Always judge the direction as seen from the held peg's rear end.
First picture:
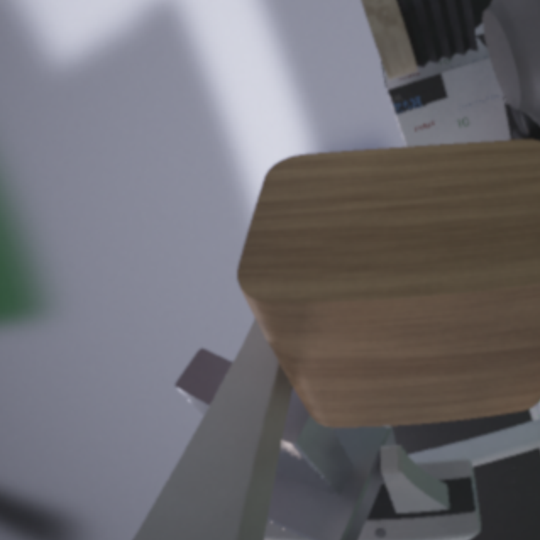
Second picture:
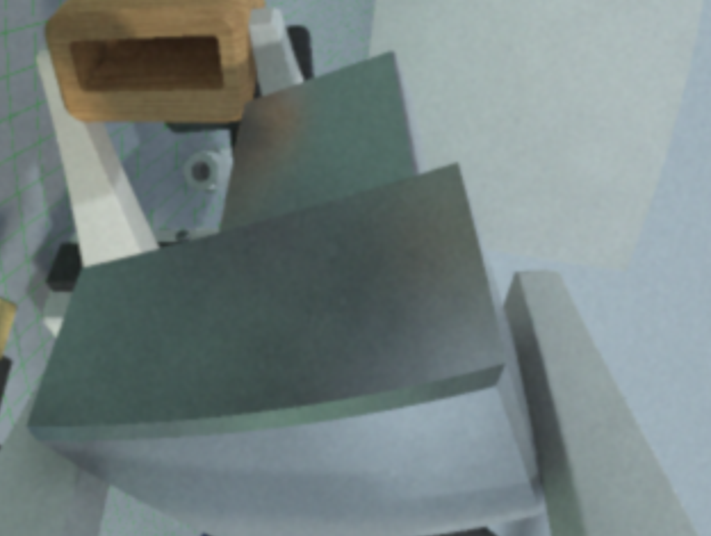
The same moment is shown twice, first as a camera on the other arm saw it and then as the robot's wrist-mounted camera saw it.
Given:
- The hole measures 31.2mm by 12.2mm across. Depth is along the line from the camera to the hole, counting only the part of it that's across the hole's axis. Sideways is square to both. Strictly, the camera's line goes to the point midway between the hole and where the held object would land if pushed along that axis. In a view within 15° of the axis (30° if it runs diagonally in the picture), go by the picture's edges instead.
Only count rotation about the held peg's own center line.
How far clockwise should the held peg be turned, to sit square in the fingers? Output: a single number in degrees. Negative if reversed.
22
